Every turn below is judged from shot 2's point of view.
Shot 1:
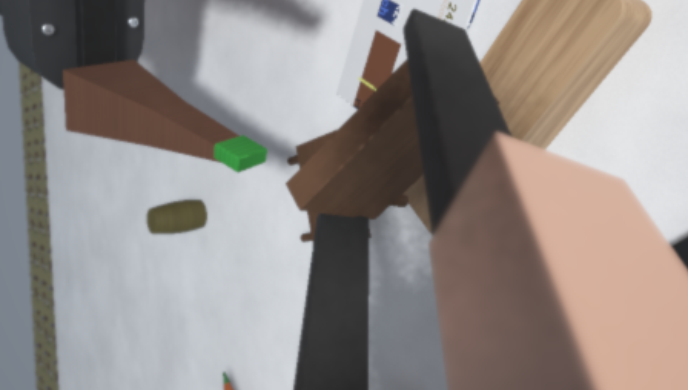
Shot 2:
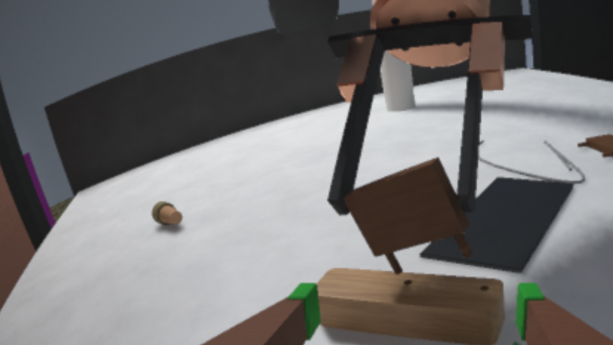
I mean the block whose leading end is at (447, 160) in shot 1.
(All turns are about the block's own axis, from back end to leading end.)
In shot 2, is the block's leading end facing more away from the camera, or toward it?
away

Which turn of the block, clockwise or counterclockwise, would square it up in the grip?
counterclockwise
